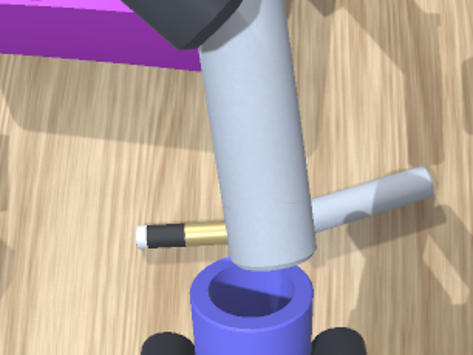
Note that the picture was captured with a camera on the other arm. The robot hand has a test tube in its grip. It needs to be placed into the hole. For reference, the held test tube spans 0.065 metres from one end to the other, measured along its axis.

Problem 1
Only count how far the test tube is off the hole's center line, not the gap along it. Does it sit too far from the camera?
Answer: No.
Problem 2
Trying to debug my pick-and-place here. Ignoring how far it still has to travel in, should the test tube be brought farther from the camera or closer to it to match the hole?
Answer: Farther
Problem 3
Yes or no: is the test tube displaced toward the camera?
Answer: Yes
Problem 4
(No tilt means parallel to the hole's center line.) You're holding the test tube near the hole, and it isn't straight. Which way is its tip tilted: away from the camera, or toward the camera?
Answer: toward
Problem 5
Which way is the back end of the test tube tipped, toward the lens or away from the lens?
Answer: Away from the lens
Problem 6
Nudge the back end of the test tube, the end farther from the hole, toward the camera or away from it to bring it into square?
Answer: Toward the camera
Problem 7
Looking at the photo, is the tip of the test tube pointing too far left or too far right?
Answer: It's pointing too far right.
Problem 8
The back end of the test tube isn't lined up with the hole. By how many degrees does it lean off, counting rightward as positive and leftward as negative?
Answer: -6.8°
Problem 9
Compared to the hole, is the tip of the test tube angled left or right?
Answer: Right.
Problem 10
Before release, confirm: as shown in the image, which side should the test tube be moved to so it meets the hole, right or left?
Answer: Left
